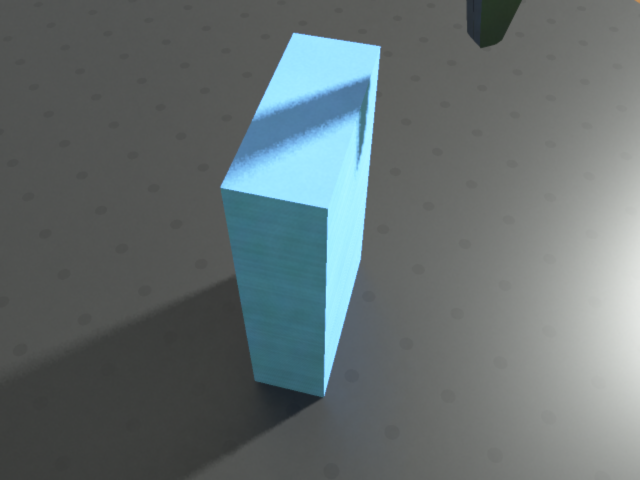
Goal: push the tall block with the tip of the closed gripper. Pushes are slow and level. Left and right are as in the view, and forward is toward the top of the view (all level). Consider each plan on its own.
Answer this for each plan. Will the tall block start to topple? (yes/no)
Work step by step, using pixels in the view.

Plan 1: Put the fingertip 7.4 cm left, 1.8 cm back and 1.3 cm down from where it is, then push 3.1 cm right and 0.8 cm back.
Center of mass: (310, 233)
Path: (196, 124) to (315, 145)
The push is 8.4 cm up, and the edge of the base is 1.2 cm past the center of mass.
Tipping takes table friction over about 0.1, and most tables have more.
Answer: yes

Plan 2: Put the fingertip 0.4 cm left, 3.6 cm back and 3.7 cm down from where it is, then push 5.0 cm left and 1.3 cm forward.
Center of mass: (310, 233)
Path: (459, 237) to (278, 202)
The push is 5.9 cm up, and the edge of the base is 1.2 cm past the center of mass.
Tipping takes table friction over about 0.2, and most tables have more.
Answer: yes
